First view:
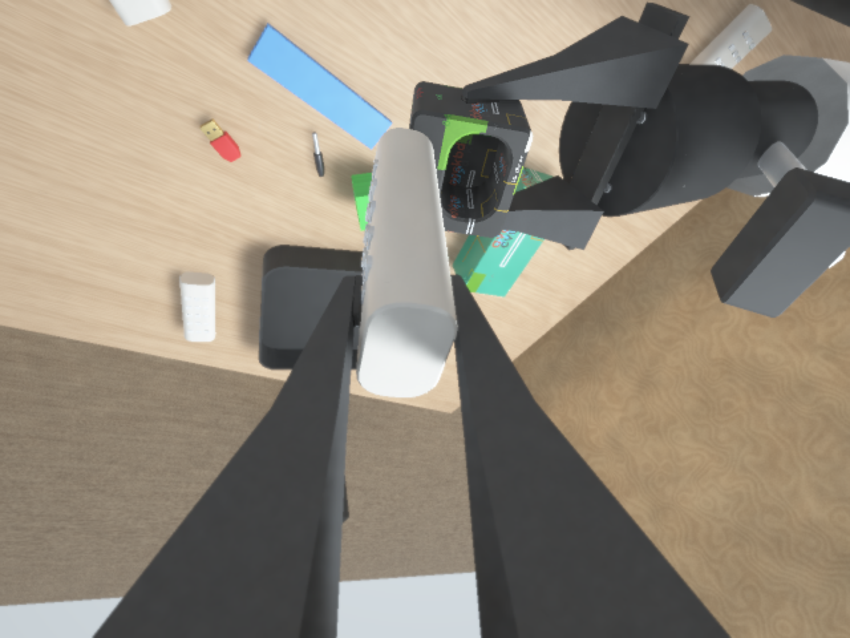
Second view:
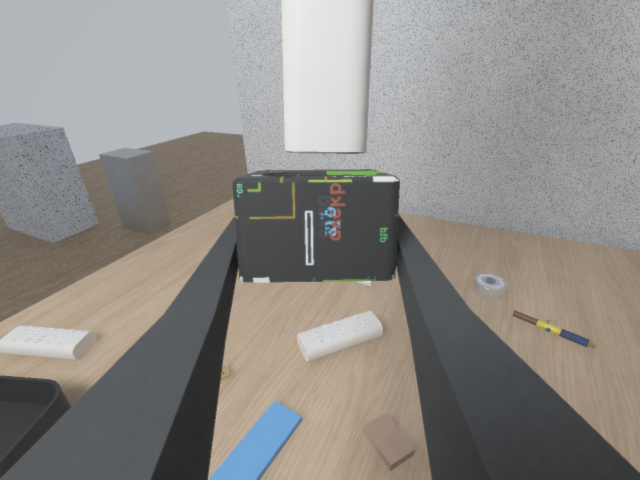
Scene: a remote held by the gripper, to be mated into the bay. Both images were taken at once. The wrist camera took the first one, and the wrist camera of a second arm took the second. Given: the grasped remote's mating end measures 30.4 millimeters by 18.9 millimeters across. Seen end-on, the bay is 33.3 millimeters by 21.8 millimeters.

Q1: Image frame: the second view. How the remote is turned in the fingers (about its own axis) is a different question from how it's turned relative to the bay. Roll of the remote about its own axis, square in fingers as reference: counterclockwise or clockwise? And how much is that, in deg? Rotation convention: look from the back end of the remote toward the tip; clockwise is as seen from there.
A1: 11.7° clockwise
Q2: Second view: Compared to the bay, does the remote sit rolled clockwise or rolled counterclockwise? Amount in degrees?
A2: 3.6° clockwise
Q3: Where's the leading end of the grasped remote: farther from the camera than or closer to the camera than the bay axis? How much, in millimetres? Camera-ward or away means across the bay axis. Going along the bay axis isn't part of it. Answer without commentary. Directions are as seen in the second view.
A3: 27 mm farther
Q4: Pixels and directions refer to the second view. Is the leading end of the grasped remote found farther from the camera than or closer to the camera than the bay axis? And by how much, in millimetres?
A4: 27 mm farther
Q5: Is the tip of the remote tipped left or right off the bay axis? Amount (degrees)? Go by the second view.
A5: 1.0° left
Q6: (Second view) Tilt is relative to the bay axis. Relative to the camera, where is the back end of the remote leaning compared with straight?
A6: Toward the camera
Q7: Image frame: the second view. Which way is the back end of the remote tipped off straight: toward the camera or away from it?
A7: The back end is tipped toward the camera.
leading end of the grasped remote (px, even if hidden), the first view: (400, 171)
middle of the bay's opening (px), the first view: (473, 180)
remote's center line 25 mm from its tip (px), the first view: (401, 210)
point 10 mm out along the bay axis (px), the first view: (475, 195)
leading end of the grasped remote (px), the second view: (325, 152)
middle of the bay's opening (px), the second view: (320, 173)
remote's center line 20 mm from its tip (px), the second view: (326, 94)
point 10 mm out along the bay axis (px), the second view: (320, 139)
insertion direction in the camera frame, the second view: [0.01, 0.97, 0.25]
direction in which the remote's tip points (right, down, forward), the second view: [-0.01, 0.95, 0.31]
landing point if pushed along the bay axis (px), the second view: (325, 169)
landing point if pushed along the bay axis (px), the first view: (401, 163)
